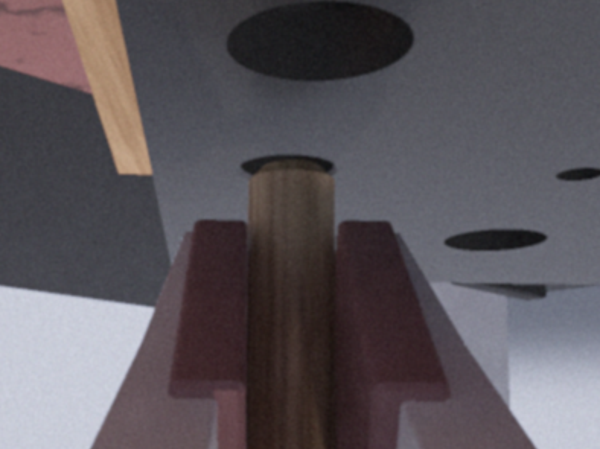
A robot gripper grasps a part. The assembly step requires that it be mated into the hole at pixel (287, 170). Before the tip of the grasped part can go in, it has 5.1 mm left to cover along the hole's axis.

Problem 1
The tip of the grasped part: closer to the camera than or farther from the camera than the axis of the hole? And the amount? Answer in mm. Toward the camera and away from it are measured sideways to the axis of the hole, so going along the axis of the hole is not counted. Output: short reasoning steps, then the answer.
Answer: Tip at (291, 169), hole at (287, 170)
Gap along the axis ≈ 5.1 mm
Pushed straight in, it lands at (291, 122)
Its miss has a component of 47.9 px closer to the camera
Scale that way ≈ 2.81 px/mm
Offset = 47.9 / 2.81 = 17.0 mm
So: 17.0 mm closer

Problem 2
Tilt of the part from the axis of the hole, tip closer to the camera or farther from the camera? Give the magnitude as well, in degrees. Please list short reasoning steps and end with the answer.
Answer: If it were straight, the part would be seen about 73° from end-on
It's seen about 73° from end-on
Its tail end leans 73 - 73 = 0°
So: 0°

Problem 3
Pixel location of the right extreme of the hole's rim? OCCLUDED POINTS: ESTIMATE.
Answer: (333, 169)

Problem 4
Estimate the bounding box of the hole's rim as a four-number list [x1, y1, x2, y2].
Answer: [240, 155, 333, 183]

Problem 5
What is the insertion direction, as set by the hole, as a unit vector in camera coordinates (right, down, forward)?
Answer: [0.01, -0.99, 0.15]

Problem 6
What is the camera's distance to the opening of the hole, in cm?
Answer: 11.9 cm

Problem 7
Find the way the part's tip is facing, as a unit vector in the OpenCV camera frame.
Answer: [0.01, -0.99, 0.15]

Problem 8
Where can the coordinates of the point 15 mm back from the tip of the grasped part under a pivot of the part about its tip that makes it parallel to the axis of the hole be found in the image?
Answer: (291, 310)
